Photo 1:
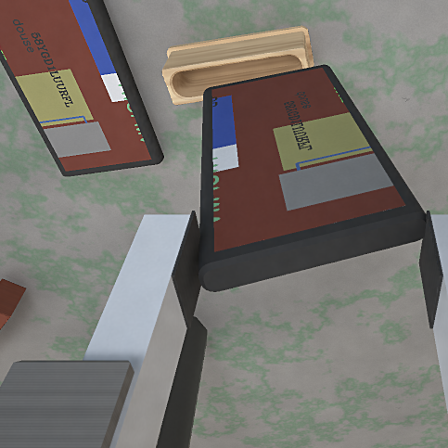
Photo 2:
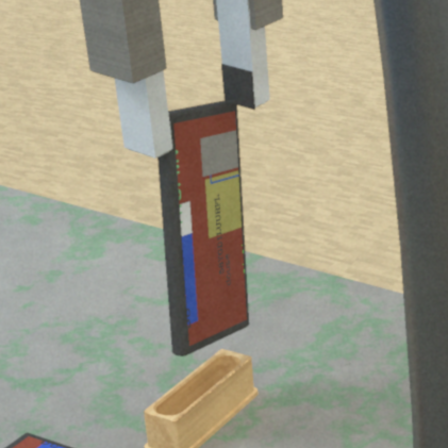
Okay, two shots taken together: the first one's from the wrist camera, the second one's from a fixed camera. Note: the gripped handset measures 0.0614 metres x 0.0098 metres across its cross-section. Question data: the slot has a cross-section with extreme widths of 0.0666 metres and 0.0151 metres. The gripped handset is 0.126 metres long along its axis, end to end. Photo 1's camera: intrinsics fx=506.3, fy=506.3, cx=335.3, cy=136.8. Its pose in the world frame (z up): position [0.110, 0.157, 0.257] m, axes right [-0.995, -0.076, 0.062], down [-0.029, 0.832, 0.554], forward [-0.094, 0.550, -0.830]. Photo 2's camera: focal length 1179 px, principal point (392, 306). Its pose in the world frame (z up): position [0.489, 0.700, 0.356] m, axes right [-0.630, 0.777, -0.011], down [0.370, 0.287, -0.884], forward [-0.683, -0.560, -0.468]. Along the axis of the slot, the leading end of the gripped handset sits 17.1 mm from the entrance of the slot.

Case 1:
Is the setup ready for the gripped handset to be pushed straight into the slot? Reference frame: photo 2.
Not yet. Tilt the gripped handset's rear end 11 deg toward the viewer, pivoting on its tip. Shift the gripped handset 9 mm to the left and 15 mm toward the viewer. Then slide it straight in.
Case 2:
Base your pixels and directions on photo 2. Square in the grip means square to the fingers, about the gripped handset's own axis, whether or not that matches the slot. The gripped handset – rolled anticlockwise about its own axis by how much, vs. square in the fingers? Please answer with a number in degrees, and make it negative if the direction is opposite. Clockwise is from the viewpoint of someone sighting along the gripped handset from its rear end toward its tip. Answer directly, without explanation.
7
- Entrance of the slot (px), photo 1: (237, 77)
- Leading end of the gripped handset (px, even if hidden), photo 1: (268, 84)
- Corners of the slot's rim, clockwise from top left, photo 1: (168, 74), (299, 53), (304, 80), (177, 100)
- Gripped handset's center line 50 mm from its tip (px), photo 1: (282, 129)
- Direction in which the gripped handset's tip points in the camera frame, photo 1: [-0.22, -0.44, 0.87]
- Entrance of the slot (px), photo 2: (199, 382)
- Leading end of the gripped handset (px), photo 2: (212, 339)
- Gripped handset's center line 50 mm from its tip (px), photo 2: (206, 250)
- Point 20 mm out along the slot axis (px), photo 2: (196, 350)
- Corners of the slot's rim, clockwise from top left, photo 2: (150, 409), (222, 351), (245, 357), (174, 416)
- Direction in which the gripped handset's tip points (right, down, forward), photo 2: [0.02, 0.96, 0.29]
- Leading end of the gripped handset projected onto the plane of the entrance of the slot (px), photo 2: (214, 366)
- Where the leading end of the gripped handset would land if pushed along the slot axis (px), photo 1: (270, 68)
